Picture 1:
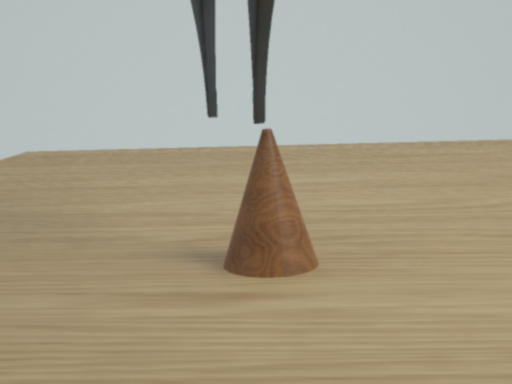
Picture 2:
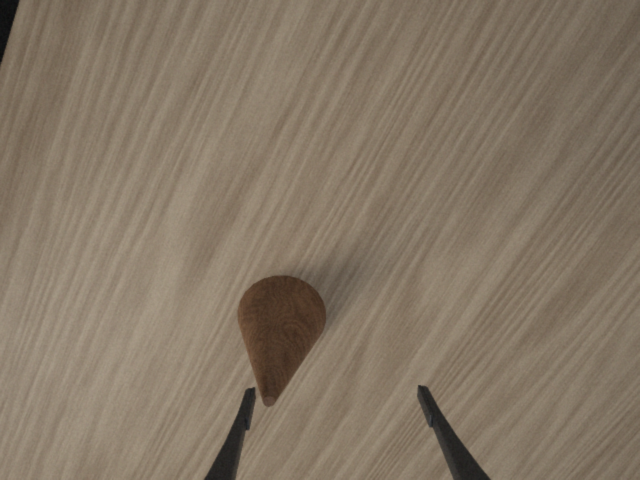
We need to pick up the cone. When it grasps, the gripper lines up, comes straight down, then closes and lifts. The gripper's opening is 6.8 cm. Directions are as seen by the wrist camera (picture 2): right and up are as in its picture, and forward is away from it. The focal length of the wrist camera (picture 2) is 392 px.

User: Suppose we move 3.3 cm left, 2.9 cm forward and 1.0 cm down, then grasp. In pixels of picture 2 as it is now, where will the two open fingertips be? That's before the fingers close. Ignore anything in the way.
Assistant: (198, 390) and (336, 388)

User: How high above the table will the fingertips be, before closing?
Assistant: 5.7 cm

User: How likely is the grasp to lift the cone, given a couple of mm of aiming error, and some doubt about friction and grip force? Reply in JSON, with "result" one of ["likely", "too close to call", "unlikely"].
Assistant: {"result": "unlikely"}

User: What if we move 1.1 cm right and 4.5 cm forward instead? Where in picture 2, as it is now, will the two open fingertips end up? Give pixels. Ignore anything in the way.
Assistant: (290, 360) and (417, 359)

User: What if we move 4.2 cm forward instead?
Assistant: (268, 360) and (397, 358)

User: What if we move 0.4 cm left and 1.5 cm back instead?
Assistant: (238, 408) and (416, 405)

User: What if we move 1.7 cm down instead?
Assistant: (255, 432) and (417, 430)

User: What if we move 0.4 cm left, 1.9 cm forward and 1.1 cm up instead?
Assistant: (254, 353) and (399, 351)

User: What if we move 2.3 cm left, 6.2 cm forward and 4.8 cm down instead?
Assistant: (233, 434) and (350, 432)
